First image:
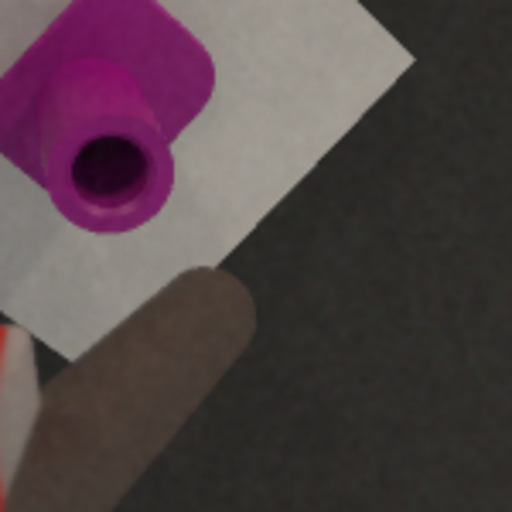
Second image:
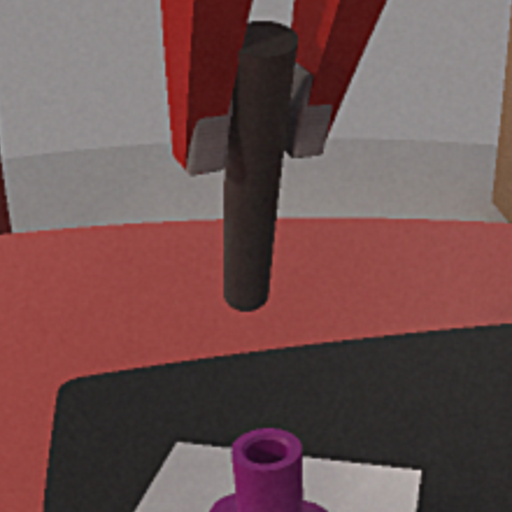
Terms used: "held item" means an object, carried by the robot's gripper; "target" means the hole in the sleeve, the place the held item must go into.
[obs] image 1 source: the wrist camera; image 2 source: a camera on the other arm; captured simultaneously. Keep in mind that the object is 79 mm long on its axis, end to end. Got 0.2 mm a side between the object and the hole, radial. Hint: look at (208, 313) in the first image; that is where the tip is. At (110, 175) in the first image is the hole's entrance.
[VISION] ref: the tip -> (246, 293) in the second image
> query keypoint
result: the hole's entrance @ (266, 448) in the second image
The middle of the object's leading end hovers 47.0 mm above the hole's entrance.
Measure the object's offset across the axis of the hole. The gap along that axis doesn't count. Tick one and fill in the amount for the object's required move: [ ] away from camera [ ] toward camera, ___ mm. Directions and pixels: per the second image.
Toward camera, 5 mm
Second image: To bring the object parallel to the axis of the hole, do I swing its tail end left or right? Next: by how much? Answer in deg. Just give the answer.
3.4° left
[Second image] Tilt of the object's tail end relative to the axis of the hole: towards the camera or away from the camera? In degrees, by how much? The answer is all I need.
31.2° towards
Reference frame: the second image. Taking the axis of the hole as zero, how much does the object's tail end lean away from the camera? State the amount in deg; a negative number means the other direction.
-31.2
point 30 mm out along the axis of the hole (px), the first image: (138, 258)
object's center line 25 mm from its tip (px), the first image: (133, 389)
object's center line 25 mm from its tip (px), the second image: (249, 231)
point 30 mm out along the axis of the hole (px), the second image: (260, 358)
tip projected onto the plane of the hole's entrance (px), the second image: (255, 438)
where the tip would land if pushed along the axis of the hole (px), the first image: (148, 171)
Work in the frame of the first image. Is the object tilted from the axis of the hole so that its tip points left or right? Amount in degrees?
24.6° right
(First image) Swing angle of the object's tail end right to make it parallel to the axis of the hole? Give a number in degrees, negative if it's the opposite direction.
24.6
